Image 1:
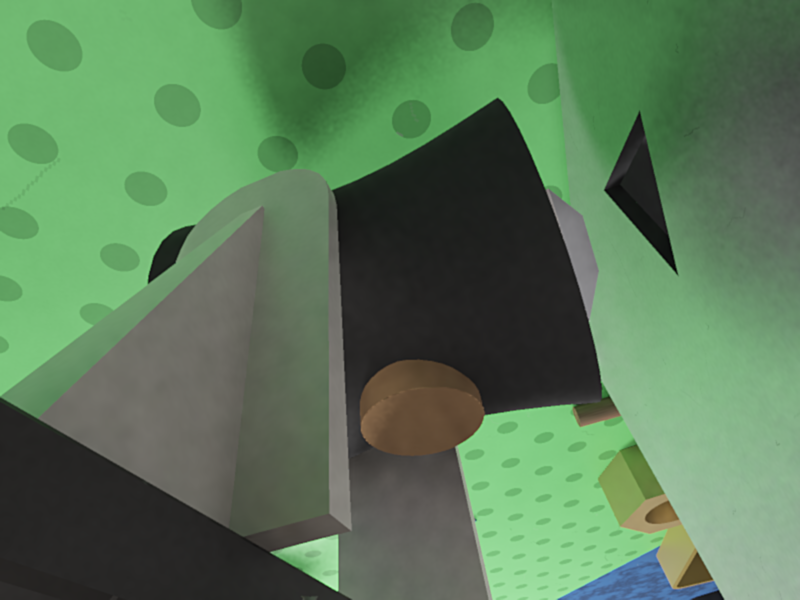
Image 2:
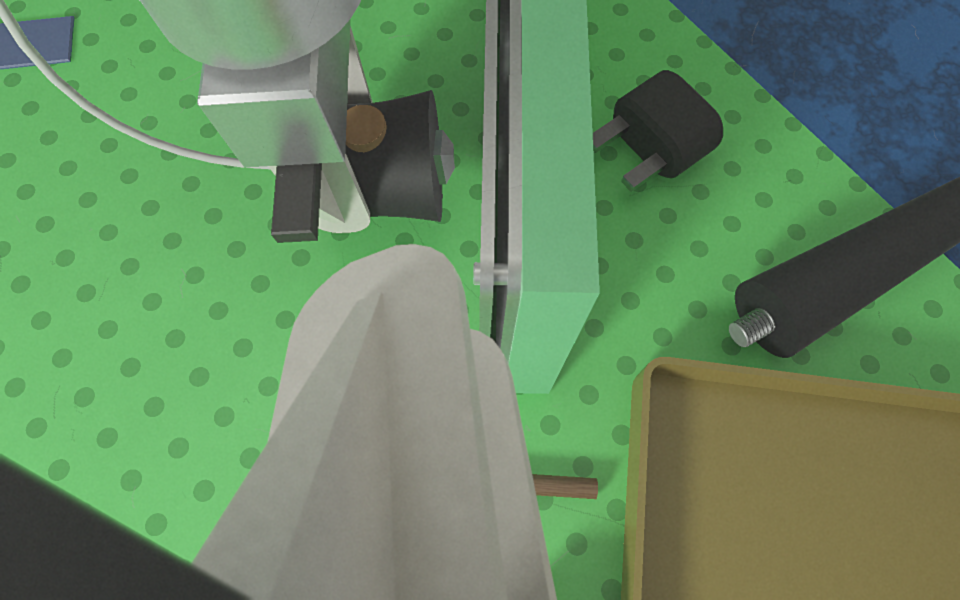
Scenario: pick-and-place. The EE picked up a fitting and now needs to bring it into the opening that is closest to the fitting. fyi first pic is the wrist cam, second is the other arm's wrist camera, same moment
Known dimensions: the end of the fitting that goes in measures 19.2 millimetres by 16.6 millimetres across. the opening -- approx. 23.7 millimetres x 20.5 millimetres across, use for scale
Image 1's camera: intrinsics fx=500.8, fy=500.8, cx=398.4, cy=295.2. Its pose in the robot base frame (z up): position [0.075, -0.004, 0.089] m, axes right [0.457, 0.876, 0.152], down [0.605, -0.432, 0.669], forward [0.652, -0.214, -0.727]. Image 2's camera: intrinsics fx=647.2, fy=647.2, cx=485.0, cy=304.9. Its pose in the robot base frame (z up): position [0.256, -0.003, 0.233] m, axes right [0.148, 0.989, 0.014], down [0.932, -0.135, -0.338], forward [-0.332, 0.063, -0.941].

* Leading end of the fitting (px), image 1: [586, 240]
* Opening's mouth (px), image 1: [637, 194]
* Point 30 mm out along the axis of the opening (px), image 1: [446, 260]
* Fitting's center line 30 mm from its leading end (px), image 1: [392, 307]
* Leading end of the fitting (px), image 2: [453, 155]
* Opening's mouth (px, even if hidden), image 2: [483, 165]
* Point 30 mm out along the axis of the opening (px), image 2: [399, 163]
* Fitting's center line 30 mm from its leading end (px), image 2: [369, 160]
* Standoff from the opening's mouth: 10.4 mm
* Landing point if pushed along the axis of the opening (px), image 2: [483, 156]
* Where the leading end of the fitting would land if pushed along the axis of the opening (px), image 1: [658, 215]

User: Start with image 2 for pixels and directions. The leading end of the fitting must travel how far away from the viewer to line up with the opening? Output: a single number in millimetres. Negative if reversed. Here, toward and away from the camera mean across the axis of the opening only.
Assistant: 4.9

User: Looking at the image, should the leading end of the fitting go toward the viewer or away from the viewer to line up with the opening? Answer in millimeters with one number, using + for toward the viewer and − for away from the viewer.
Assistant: -4.9

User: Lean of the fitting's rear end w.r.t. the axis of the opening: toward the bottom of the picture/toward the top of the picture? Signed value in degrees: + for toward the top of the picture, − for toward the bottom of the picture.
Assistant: -5

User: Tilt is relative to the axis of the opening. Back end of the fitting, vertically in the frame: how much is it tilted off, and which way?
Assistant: 5°, down

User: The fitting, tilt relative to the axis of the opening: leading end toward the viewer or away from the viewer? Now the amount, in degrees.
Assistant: Toward, 1°

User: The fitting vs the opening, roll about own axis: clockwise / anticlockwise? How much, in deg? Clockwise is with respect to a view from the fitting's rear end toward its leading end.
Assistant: 0°

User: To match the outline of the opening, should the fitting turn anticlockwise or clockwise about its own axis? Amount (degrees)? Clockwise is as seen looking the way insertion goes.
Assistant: 0°

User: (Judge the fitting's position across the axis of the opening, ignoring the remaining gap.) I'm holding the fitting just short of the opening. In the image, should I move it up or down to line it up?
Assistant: down

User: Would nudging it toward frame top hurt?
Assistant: Yes
